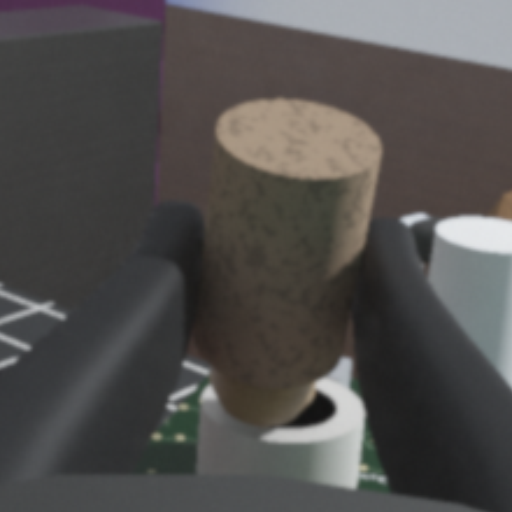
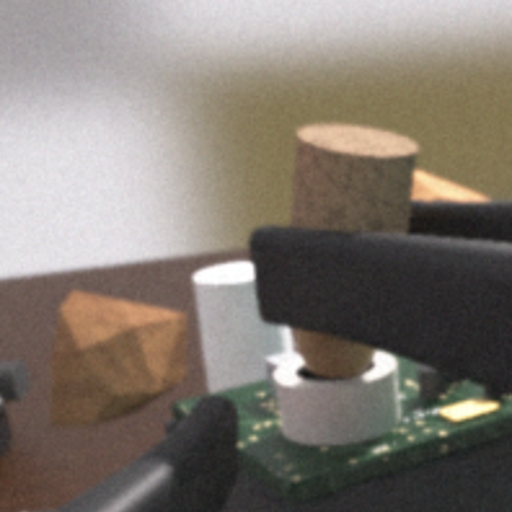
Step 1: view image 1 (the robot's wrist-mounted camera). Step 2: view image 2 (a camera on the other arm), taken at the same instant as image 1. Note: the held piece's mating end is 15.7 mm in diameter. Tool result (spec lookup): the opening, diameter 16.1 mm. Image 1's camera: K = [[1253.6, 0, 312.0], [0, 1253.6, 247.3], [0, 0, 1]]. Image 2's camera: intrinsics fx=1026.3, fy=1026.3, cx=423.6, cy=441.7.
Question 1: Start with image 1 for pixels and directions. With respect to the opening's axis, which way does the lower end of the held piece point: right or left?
Left
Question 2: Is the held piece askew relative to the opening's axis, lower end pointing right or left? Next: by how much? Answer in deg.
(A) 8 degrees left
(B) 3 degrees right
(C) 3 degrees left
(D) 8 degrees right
C
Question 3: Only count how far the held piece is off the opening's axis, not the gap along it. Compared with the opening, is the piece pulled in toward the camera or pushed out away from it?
Pulled in
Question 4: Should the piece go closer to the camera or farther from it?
Farther
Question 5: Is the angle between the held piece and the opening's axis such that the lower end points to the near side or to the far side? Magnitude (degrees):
14 degrees to the far side
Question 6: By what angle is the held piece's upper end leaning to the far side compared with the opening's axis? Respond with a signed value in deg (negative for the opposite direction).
-14
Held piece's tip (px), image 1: (260, 399)
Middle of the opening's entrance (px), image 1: (282, 404)
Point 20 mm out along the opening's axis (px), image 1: (293, 281)
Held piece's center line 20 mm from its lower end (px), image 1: (276, 289)
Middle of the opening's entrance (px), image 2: (335, 368)
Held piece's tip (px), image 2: (334, 364)
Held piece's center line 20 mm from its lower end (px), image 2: (344, 268)
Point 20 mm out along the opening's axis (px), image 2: (323, 271)
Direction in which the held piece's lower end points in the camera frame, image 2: [-0.14, 0.87, 0.47]
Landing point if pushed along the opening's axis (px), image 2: (336, 375)
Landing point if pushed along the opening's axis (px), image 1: (258, 413)
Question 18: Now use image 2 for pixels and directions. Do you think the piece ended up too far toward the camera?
Yes
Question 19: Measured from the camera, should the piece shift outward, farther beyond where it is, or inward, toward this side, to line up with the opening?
Outward
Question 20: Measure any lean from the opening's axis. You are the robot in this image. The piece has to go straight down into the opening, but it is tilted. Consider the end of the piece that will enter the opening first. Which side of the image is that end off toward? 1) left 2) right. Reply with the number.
1
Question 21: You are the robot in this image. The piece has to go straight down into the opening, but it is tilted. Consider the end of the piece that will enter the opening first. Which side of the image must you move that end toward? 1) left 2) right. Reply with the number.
2
